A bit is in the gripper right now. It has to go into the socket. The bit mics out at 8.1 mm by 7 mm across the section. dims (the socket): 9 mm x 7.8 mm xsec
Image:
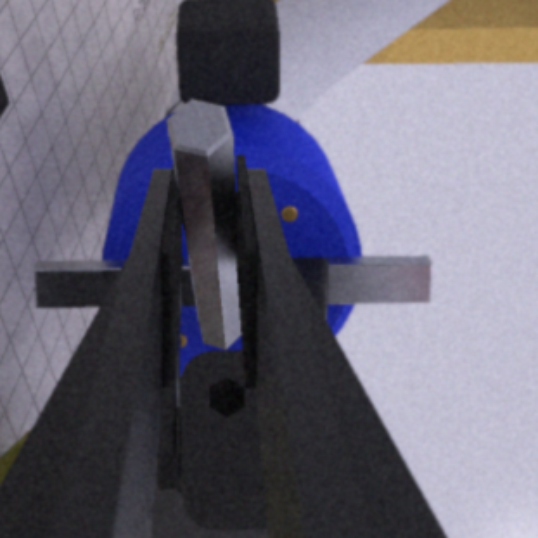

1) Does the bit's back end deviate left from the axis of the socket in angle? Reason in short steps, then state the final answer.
Leading end at [220, 328]
50 mm back along its center line: [206, 196]
If it were straight, that would be at [226, 146]
The difference has a component of 16.9 px left
At about 7.42 px/mm, that's 16.9 / 7.42 = 2.3 mm
Its back end leans asin(2.3 / 50) = 3° that way, so its leading end points right
=> Yes
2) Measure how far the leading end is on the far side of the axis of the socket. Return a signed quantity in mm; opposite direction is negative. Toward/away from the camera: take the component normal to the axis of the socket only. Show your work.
Leading end at [220, 328], socket at [226, 397]
Gap along the axis ≈ 45.2 mm
Pushed straight in, it lands at [216, 434]
Its miss has a component of 38.1 px toward the camera
Scale that way ≈ 4.62 px/mm
Offset = 38.1 / 4.62 = 8.2 mm
=> -8.2
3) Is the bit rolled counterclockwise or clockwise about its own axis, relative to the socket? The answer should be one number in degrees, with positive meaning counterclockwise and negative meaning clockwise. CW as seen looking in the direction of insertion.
12
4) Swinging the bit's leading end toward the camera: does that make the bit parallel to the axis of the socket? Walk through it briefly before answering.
If it were straight, the bit would be seen about 28° from end-on
It's seen about 19° from end-on
Its back end leans 28 - 19 = 9° toward the camera, so its leading end points away from the camera
=> Yes
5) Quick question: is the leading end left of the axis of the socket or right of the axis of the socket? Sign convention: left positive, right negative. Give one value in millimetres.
1.8
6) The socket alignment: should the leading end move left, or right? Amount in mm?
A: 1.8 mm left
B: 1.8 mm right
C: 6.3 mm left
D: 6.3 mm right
B
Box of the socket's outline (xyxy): [208, 378, 245, 416]
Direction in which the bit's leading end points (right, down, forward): [0.05, 0.60, 0.80]
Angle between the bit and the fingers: 47°
